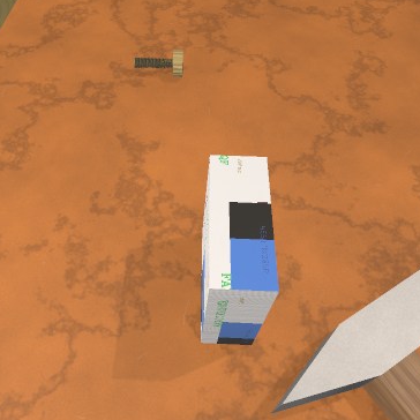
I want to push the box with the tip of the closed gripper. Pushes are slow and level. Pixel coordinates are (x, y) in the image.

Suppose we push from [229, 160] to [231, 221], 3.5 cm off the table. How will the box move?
It slides along with almost no turn.
